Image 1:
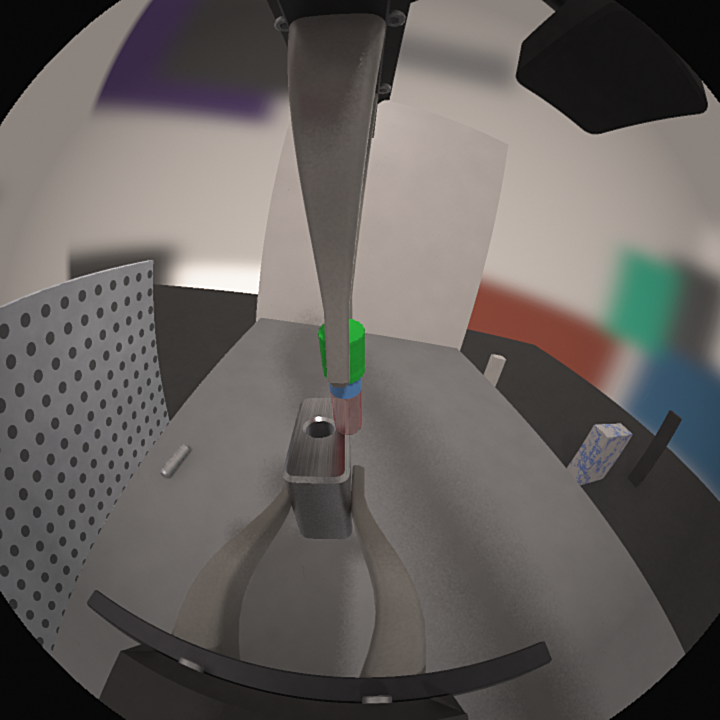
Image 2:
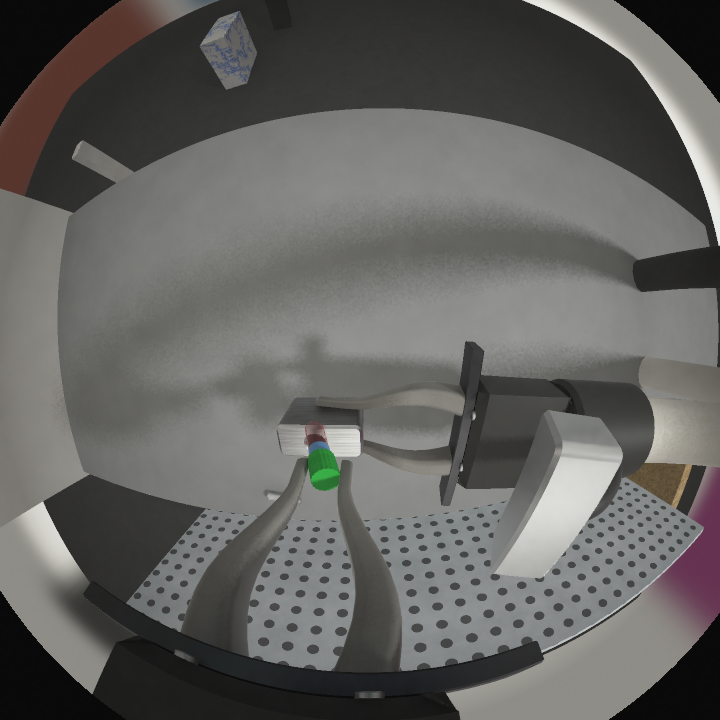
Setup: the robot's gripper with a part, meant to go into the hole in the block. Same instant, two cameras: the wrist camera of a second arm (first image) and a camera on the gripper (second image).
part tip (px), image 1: x=348, y=425
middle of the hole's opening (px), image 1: x=319, y=427
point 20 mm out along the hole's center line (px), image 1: x=315, y=376
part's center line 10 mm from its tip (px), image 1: x=347, y=406
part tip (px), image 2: x=314, y=428
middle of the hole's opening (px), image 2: x=315, y=443
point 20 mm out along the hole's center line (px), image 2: x=308, y=467
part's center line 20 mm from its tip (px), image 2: x=319, y=451
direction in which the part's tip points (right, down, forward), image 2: [-0.28, -0.28, 0.92]
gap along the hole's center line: 1.3 mm
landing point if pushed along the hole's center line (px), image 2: x=314, y=426
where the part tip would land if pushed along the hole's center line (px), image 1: x=348, y=428
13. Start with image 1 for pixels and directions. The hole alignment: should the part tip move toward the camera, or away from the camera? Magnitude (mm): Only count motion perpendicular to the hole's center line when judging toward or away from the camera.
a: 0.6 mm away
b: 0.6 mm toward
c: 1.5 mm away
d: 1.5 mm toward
c
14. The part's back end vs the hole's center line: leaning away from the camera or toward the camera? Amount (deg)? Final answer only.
16° toward
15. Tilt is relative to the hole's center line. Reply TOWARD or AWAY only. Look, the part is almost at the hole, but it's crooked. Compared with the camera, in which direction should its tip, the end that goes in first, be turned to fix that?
TOWARD
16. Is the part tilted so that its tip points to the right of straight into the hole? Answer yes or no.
yes
